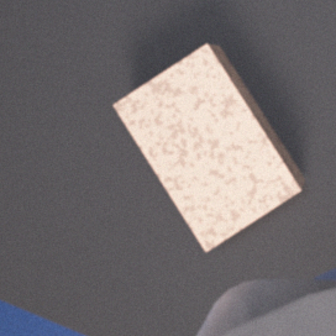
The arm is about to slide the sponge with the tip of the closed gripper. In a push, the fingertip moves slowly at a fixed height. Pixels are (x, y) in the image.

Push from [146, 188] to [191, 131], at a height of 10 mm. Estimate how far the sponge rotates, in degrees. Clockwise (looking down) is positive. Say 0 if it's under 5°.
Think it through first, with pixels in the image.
In the image, it goes mostly up.
The center of mass is at [213, 143].
The push's line passes left of the center of mass.
Pushing up, left of the center of mass, turns it clockwise.
Answer: 25
